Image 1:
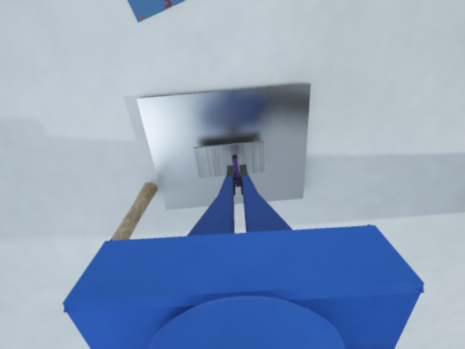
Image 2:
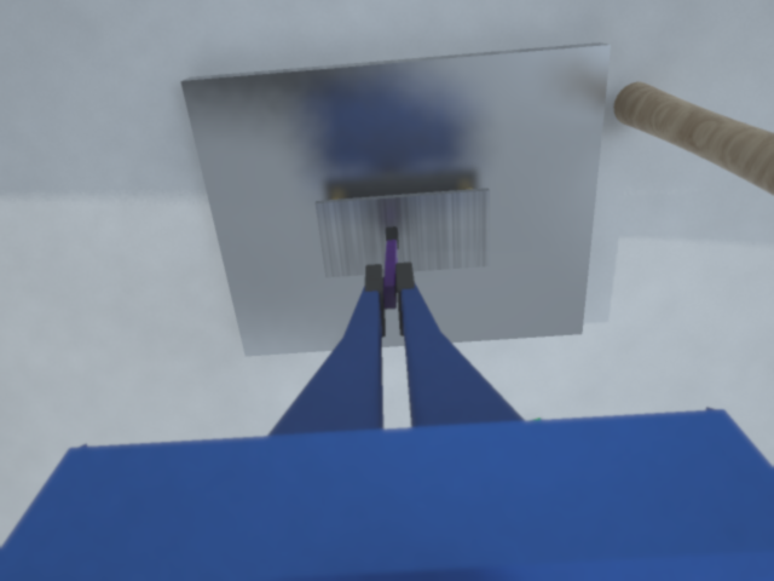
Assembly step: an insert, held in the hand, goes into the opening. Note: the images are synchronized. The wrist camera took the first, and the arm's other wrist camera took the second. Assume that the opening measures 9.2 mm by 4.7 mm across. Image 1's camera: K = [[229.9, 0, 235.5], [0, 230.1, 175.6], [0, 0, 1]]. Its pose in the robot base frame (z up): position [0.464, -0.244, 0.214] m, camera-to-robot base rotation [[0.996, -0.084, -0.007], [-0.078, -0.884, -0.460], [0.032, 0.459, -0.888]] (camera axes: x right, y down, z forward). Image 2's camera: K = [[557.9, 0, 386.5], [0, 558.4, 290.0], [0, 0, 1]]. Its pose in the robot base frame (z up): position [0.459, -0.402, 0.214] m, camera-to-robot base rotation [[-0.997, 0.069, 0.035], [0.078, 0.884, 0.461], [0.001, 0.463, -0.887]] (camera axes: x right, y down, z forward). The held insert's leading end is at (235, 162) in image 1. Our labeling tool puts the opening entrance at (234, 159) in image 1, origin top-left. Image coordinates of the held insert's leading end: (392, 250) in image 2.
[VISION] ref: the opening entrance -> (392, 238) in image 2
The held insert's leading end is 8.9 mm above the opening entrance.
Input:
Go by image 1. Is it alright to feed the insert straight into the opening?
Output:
Not yet. Move the insert 1 mm to the far side. Then slide it straight in.
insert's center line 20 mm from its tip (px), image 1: (236, 173)
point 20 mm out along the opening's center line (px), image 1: (235, 169)
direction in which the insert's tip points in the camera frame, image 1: [-0.06, -0.46, 0.89]
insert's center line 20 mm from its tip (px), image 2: (390, 275)
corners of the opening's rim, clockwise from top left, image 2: (384, 227), (397, 226), (399, 249), (386, 250)
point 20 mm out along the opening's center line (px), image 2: (392, 261)
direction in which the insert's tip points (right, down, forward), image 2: [0.03, -0.47, 0.88]
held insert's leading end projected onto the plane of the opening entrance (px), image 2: (391, 240)
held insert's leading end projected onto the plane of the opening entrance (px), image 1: (235, 158)

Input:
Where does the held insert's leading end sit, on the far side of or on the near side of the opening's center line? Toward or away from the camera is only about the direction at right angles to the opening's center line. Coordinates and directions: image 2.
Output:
far side
